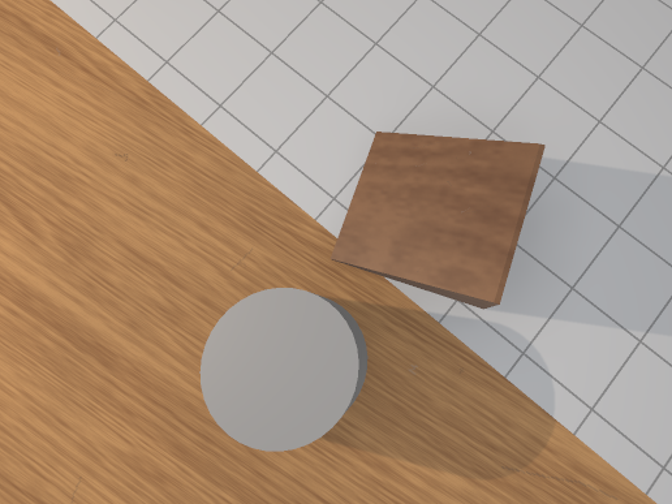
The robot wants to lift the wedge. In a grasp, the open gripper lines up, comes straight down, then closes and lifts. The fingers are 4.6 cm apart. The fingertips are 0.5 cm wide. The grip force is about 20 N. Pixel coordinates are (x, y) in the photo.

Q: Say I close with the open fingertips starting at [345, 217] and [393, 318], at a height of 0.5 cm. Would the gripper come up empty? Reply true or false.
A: true
